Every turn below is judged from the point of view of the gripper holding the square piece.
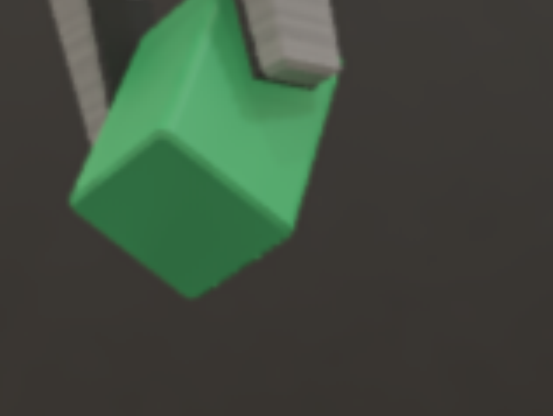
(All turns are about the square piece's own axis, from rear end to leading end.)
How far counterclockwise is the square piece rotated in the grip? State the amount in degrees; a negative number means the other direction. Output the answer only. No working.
-10

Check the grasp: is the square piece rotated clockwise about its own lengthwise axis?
Yes
